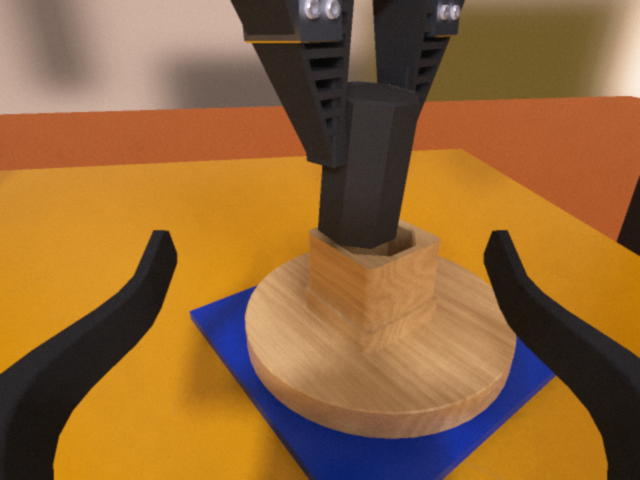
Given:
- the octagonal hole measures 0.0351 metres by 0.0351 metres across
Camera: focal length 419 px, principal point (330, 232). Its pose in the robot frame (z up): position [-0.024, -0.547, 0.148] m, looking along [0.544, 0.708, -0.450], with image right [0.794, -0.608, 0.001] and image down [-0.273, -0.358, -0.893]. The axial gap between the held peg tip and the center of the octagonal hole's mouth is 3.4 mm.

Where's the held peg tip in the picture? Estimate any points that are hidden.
(356, 228)
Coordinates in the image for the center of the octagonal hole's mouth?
(373, 234)
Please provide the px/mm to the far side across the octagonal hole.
1.0
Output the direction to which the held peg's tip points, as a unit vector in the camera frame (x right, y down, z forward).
[-0.08, 0.86, 0.51]
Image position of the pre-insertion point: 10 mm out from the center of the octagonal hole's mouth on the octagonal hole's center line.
(374, 214)
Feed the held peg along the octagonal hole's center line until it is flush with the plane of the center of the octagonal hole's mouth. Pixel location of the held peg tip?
(356, 235)
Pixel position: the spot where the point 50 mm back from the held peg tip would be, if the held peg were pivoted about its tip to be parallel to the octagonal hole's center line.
(360, 114)
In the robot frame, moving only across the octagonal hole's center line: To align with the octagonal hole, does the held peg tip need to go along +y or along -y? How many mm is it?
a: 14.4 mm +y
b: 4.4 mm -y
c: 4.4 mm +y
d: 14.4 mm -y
b
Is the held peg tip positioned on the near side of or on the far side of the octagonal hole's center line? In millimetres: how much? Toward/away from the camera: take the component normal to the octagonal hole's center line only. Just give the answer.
Near side, 1.1 mm
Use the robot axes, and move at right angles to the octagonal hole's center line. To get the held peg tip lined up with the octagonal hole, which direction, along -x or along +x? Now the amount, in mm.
+x, 6.3 mm
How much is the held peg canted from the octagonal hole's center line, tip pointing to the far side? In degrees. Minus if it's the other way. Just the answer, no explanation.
4
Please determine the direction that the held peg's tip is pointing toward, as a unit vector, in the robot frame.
[-0.02, 0.10, -0.99]
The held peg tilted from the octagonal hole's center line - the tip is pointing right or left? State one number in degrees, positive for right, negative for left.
-5
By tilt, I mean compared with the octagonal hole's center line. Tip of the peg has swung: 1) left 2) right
1
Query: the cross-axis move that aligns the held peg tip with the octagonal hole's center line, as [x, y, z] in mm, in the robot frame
[6.3, -4.4, 0.0]
